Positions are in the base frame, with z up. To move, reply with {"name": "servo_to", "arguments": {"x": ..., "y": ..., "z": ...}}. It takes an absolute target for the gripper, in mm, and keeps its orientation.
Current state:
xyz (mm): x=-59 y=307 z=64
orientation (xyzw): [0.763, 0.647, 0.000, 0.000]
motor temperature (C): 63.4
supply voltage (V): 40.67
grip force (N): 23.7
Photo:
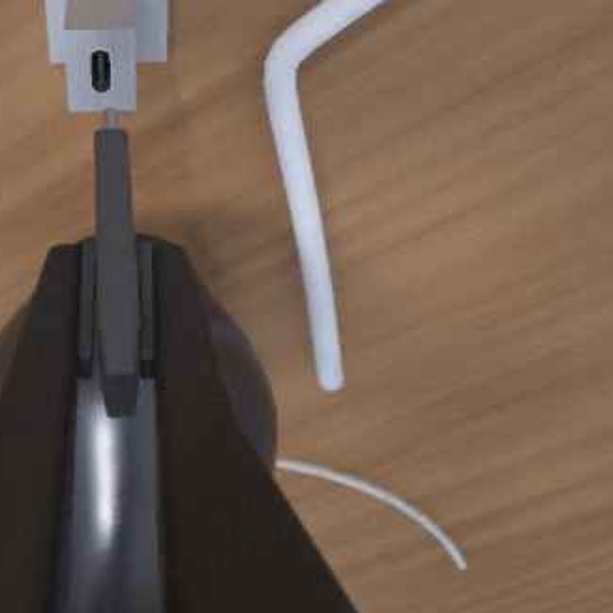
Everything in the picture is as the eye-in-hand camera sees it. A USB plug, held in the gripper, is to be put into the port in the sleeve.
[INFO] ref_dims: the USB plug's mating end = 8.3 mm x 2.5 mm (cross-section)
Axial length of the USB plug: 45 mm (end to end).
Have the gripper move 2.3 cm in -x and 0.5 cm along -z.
{"name": "servo_to", "arguments": {"x": -82, "y": 307, "z": 59}}
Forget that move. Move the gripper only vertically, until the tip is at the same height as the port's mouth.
{"name": "servo_to", "arguments": {"x": -59, "y": 307, "z": 53}}
